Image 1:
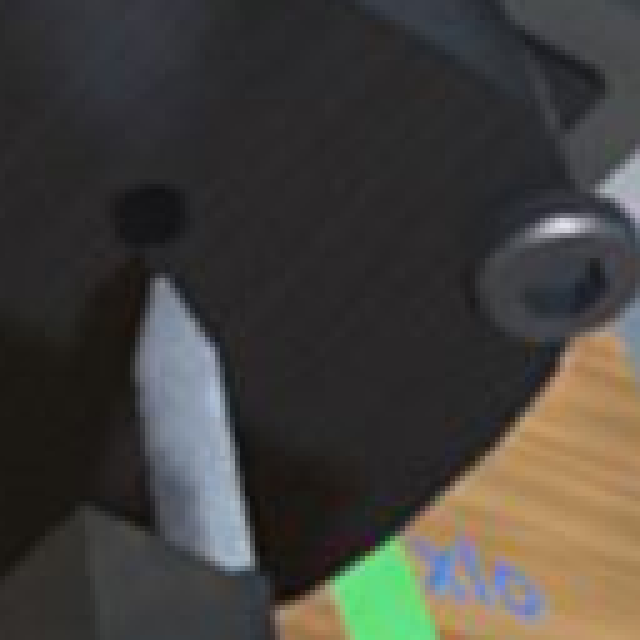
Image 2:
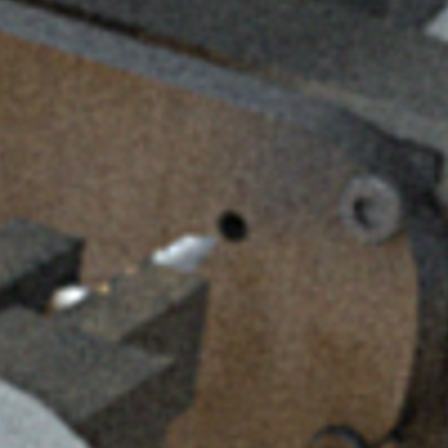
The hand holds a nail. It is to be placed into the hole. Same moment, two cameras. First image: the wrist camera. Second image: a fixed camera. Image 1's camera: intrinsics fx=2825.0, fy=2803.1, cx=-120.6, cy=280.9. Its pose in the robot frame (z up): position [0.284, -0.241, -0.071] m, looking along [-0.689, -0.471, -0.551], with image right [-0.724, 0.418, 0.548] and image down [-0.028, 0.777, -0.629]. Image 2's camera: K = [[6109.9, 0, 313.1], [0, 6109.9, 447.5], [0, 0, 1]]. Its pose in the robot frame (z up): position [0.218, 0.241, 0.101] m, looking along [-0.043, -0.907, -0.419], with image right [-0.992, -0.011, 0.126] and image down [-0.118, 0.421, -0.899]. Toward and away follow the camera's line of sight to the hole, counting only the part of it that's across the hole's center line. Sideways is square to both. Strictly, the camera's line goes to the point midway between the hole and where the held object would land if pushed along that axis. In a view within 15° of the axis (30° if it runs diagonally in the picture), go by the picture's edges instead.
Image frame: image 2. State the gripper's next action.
It's lined up and straight, so push it straight in.
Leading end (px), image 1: (160, 281)
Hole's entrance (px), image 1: (149, 216)
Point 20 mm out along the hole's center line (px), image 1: (218, 619)
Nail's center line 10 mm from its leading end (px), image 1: (193, 477)
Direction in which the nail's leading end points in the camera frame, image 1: [-0.04, -0.68, 0.73]
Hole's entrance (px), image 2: (232, 227)
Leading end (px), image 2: (214, 238)
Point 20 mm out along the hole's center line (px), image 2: (129, 291)
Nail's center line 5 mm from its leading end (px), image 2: (189, 254)
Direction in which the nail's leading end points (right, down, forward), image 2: [0.46, -0.32, 0.83]
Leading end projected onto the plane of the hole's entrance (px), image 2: (232, 227)
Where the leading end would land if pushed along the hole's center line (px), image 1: (149, 216)
